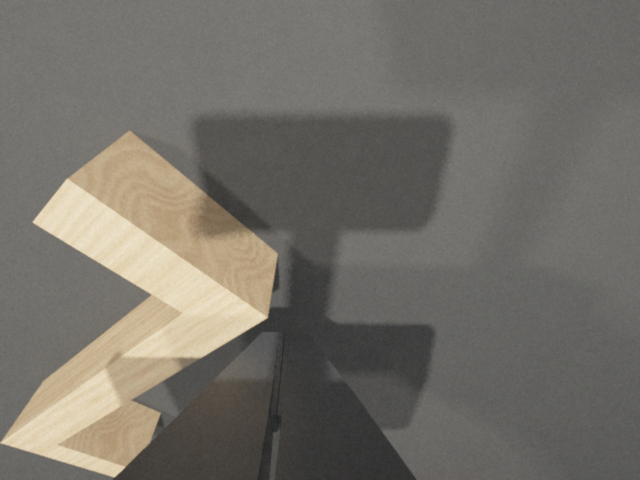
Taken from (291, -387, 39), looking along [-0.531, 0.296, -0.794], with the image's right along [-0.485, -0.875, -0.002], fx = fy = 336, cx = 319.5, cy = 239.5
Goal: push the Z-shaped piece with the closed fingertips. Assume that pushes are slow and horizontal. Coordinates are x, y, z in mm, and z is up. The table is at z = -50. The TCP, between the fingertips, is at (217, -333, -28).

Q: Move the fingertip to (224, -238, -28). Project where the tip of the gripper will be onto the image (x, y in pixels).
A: (73, 400)

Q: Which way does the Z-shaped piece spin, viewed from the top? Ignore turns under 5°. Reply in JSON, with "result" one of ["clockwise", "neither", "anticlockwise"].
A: {"result": "neither"}

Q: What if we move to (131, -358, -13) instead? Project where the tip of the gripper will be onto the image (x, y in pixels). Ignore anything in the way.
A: (449, 468)

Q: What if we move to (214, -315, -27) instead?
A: (245, 361)
